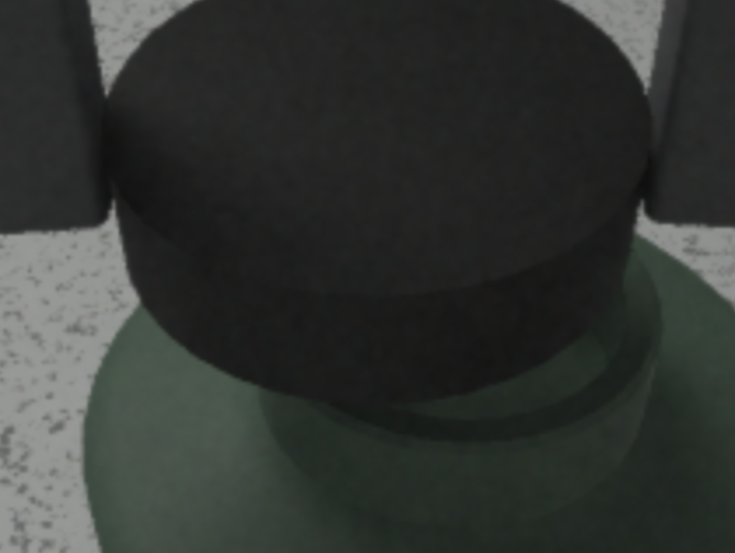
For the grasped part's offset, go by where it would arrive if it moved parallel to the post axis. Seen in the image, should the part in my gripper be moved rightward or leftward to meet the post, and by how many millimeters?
Rightward, 9.1 mm
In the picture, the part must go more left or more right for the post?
More right
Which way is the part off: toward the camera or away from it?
Toward the camera, 3.0 mm.
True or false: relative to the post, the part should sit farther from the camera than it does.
True
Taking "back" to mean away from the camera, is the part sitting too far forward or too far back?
too far forward
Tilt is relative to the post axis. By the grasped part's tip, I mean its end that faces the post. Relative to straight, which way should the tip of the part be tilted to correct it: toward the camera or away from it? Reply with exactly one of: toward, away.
toward
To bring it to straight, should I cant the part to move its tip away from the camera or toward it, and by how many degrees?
Tip toward the camera, 3°
